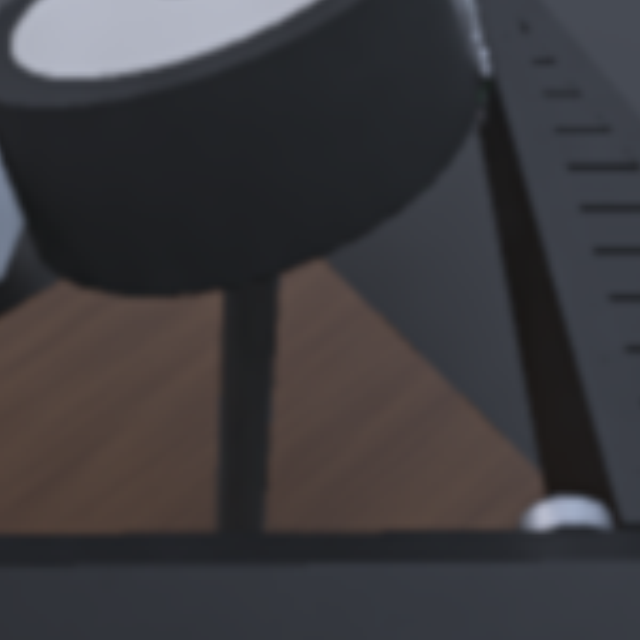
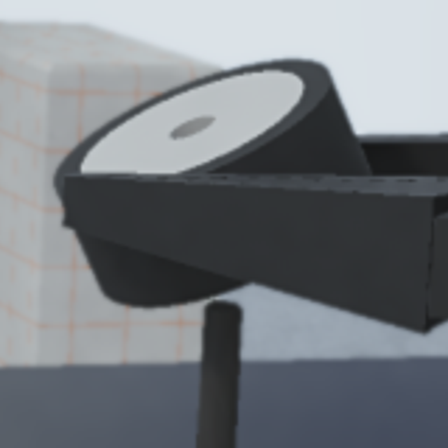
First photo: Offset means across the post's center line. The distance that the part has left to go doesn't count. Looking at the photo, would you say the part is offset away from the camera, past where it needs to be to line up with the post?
No

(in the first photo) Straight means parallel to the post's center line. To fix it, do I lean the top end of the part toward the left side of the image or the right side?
Right side

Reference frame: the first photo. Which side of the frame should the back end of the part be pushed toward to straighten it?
Right

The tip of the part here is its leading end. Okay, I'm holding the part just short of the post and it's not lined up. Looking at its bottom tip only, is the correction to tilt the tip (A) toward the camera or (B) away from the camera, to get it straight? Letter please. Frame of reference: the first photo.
B

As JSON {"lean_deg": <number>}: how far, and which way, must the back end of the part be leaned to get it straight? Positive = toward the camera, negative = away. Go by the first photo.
{"lean_deg": 19}
